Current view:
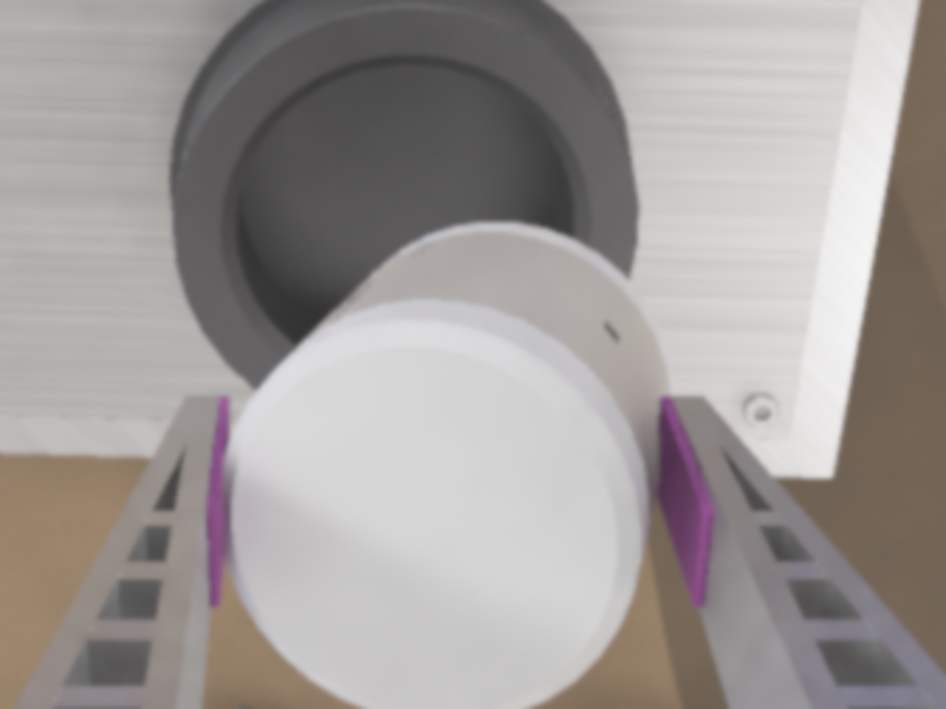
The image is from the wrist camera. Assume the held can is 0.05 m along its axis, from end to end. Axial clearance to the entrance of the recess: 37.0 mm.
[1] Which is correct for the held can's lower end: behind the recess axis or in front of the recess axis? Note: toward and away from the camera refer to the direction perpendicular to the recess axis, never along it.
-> behind
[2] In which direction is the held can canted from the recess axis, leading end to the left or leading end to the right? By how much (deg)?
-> right, 13°
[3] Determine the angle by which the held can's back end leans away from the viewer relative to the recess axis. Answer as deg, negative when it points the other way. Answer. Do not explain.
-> -12
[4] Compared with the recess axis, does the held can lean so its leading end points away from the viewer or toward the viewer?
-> away
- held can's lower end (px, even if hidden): (502,386)
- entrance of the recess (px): (405,235)
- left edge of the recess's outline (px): (238,262)
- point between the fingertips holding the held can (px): (443,439)
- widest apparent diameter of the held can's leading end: 309 px
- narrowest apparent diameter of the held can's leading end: 289 px
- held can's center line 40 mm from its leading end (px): (439,499)
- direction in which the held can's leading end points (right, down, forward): [0.26, -0.26, 0.93]
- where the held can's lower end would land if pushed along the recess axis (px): (478,268)
